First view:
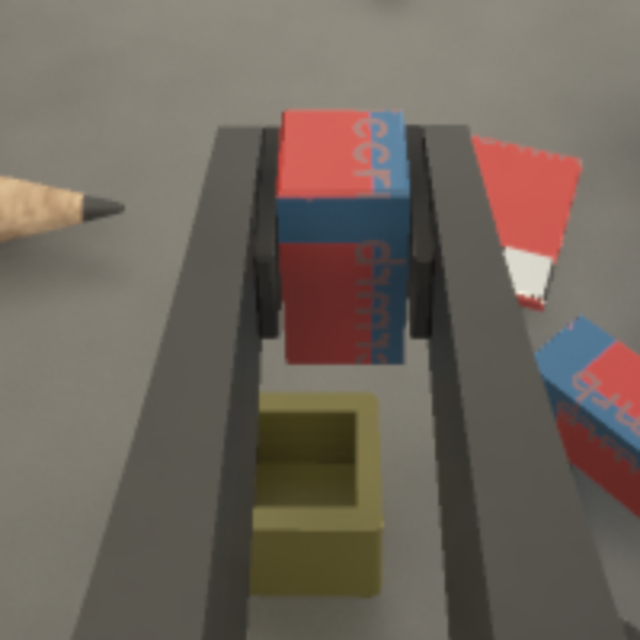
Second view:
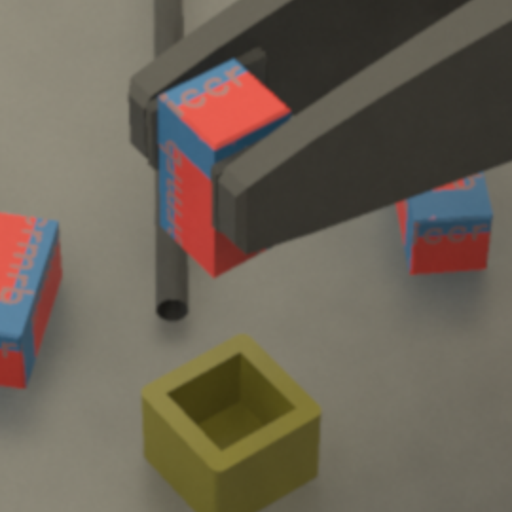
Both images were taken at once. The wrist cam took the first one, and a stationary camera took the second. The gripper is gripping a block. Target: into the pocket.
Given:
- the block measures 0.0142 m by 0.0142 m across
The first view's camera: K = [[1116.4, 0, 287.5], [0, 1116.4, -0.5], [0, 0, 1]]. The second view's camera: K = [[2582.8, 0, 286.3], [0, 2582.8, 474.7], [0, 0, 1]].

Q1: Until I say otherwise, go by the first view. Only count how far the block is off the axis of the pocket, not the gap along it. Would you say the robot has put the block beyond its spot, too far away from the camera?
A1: No

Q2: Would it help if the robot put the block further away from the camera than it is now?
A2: Yes

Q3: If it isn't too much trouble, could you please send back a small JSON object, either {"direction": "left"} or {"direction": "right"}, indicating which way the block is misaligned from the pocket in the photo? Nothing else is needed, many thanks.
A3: {"direction": "right"}

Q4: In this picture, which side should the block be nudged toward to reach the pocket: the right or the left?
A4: It should be nudged toward the left.

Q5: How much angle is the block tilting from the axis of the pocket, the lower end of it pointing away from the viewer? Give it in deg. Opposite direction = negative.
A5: 0

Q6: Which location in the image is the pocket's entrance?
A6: (303, 457)

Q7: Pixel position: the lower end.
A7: (344, 320)

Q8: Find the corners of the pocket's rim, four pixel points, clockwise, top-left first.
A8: (252, 410), (356, 411), (357, 507), (245, 506)

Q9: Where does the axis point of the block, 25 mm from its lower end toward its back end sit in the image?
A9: (342, 171)

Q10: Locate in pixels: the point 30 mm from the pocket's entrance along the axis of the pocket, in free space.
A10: (296, 314)

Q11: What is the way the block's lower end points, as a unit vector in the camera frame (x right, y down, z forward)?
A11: [0.04, 0.83, 0.55]

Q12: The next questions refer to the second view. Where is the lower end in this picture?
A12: (223, 235)

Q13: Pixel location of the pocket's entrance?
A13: (231, 400)

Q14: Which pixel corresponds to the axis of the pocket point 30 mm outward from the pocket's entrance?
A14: (231, 276)

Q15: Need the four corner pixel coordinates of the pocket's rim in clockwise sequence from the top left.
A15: (165, 393), (240, 351), (296, 408), (221, 451)

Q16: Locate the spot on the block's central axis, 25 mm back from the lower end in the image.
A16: (224, 118)

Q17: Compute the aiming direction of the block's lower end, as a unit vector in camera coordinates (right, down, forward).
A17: [-0.02, 0.63, 0.78]

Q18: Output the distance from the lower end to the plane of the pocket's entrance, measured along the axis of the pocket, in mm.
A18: 32.4 mm

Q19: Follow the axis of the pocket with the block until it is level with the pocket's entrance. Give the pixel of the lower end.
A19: (223, 370)

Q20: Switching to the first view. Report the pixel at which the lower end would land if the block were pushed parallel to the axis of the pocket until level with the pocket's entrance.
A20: (345, 476)

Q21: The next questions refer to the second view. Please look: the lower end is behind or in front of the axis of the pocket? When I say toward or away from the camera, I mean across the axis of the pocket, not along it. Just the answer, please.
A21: behind

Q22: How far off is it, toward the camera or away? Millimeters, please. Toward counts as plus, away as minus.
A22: -6.7 mm
